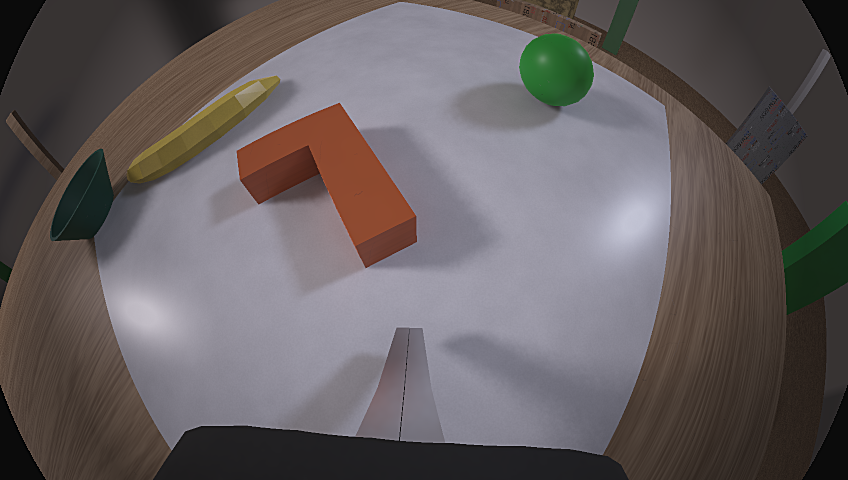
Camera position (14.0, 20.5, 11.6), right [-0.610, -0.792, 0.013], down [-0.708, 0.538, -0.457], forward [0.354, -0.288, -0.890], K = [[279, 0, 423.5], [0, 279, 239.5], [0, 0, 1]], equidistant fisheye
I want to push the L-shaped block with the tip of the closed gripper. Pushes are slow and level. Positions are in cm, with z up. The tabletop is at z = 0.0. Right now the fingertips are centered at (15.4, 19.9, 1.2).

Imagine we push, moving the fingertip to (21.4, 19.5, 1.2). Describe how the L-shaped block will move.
It slides along with almost no turn.

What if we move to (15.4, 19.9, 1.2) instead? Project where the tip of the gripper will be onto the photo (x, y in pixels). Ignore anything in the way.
(408, 332)

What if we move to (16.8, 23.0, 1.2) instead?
(320, 349)

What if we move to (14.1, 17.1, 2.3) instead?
(495, 307)

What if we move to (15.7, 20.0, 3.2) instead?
(399, 319)

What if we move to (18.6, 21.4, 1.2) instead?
(331, 289)

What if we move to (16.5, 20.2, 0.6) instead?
(387, 317)
